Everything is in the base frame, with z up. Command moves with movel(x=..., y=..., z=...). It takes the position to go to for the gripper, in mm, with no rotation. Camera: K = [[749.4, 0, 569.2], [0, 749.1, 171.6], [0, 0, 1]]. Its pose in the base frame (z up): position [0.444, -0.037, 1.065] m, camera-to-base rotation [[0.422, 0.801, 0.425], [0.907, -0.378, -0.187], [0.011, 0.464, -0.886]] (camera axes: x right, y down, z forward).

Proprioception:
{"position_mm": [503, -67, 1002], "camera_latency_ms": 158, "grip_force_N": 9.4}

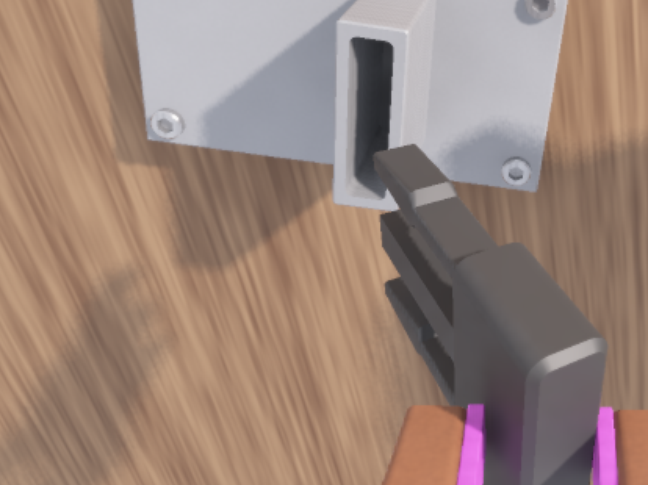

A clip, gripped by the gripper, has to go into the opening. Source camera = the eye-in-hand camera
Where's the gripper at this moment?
[503, -67, 1002]
